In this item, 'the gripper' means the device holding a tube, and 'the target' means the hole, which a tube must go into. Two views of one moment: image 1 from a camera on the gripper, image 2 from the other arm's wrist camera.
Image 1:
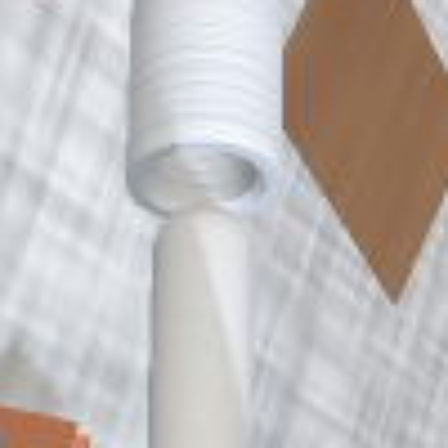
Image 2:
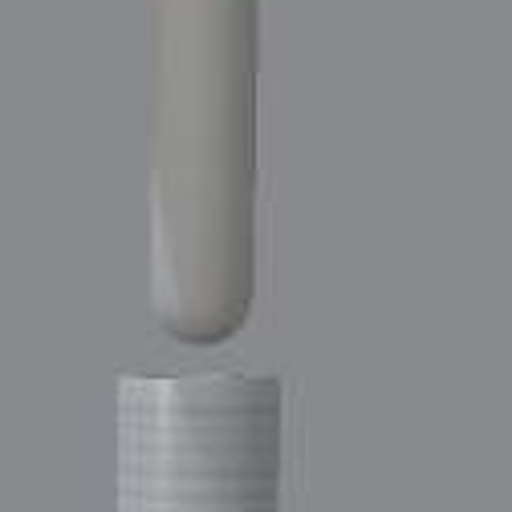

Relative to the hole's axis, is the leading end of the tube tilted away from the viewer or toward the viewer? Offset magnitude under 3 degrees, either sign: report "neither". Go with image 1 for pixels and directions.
neither
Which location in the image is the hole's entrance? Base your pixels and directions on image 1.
(203,184)
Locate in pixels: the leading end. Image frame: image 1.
(203,211)
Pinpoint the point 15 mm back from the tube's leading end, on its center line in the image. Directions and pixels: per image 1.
(200,368)
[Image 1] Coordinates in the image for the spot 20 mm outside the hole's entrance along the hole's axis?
(200,393)
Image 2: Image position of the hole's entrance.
(200,377)
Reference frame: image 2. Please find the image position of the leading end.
(200,344)
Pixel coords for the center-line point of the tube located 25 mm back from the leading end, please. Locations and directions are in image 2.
(205,39)
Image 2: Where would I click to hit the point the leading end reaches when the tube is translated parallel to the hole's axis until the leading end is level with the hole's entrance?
(200,377)
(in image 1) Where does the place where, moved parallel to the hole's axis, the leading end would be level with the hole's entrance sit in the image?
(203,184)
